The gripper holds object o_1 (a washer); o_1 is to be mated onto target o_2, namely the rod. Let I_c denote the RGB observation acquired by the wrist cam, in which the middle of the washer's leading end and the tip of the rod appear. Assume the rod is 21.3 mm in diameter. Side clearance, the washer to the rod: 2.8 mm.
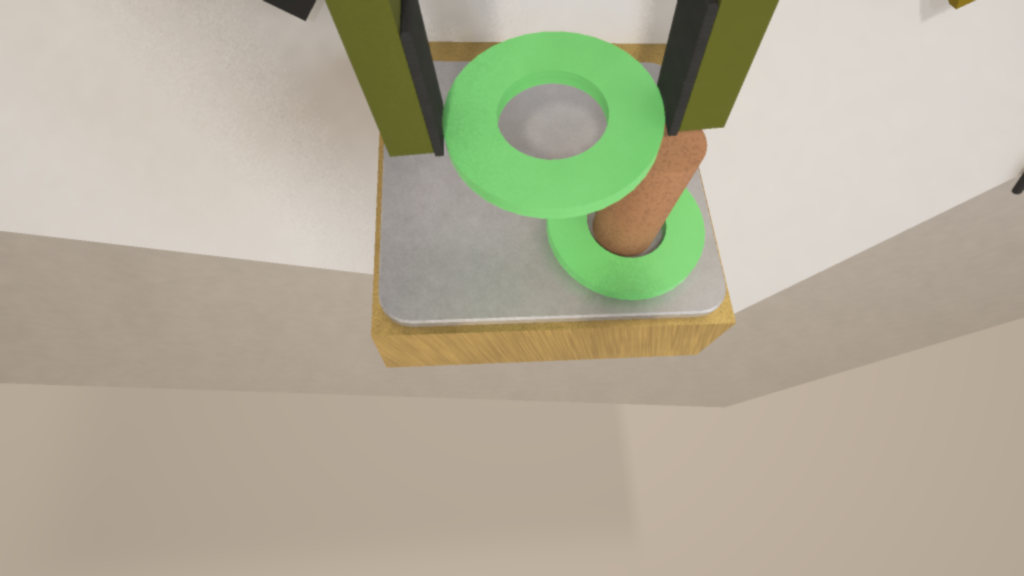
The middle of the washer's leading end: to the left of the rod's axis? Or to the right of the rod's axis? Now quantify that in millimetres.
28.9 mm left
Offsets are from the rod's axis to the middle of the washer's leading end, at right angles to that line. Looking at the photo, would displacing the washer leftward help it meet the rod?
No
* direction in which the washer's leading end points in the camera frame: [0.05, 0.39, 0.92]
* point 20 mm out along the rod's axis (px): (695, 83)
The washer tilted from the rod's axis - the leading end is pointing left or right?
right
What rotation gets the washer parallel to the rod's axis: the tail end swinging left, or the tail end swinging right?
right
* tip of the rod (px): (667, 139)
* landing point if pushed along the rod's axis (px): (548, 144)
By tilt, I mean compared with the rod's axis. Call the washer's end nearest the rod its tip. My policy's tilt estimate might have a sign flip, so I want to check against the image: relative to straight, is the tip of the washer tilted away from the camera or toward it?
The tip is tilted away from the camera.
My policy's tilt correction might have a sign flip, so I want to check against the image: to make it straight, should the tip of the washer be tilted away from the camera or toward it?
The tip should be tilted toward the camera.
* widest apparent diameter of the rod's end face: 81 px
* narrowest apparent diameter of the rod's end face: 62 px
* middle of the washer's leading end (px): (552, 125)
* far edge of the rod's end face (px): (676, 110)
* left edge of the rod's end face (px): (629, 127)
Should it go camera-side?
No.
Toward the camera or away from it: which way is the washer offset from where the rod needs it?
Toward
